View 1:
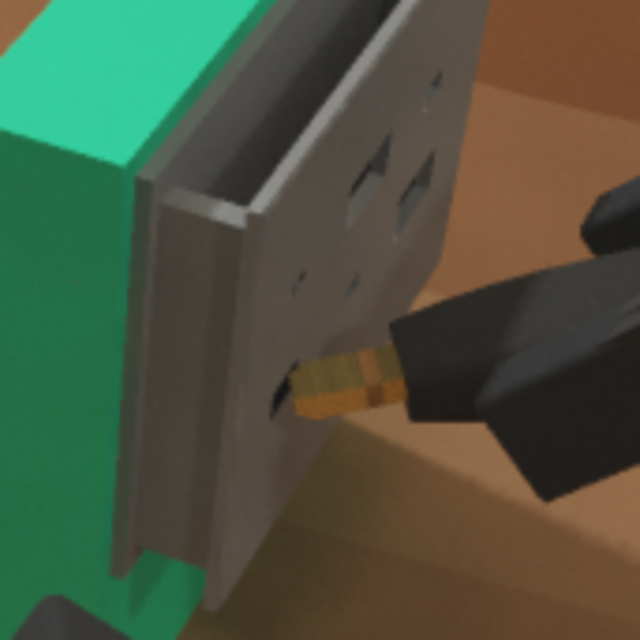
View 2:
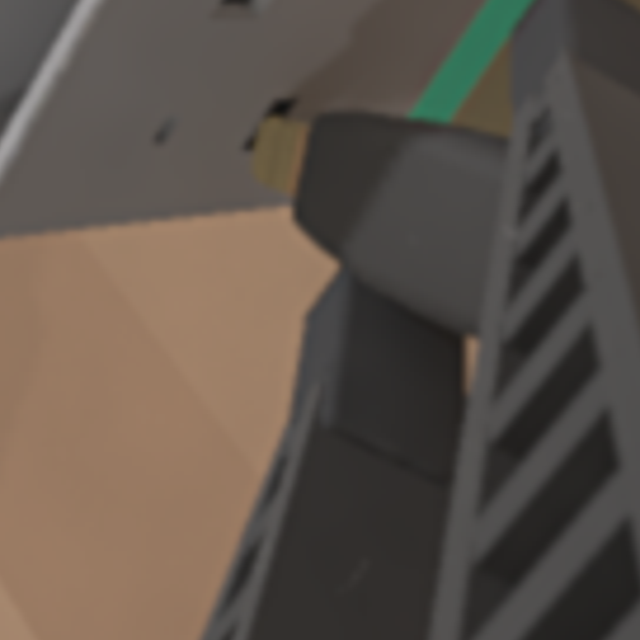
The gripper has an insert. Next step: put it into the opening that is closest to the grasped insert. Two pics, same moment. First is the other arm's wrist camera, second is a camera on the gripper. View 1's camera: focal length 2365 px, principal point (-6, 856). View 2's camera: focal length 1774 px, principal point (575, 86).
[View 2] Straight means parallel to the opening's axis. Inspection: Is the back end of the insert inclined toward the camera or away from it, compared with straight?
The back end is inclined 29° toward the camera.
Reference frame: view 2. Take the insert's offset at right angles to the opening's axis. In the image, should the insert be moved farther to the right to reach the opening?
Yes
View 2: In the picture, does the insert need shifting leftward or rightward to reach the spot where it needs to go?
It needs shifting rightward.
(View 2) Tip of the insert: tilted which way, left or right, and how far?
17° to the left
